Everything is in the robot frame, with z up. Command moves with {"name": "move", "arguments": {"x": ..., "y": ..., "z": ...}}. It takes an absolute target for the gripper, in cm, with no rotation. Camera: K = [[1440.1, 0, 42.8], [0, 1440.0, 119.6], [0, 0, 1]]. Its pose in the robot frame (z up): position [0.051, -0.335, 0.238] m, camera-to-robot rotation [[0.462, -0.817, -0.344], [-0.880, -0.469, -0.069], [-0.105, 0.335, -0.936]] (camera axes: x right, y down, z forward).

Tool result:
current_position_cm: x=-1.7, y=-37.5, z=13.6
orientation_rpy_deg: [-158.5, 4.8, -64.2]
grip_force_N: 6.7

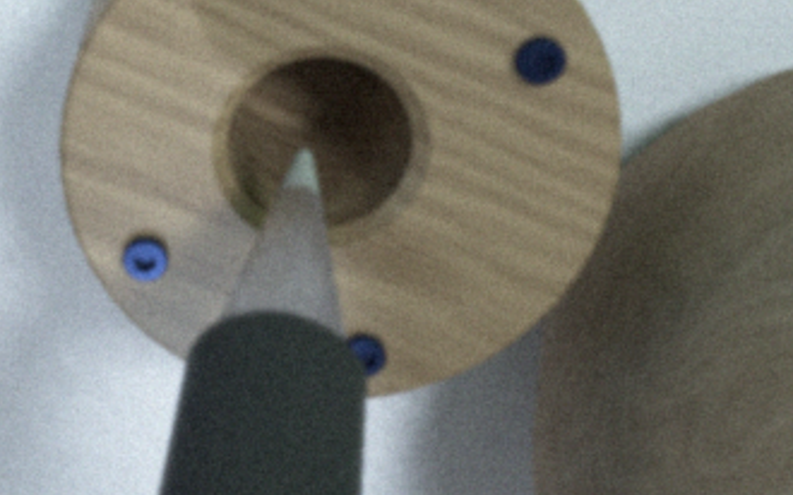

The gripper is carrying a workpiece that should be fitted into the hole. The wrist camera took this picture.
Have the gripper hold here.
{"name": "move", "arguments": {"x": -1.7, "y": -37.5, "z": 13.6}}
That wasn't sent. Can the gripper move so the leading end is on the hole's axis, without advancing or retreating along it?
{"name": "move", "arguments": {"x": -1.7, "y": -37.7, "z": 13.6}}
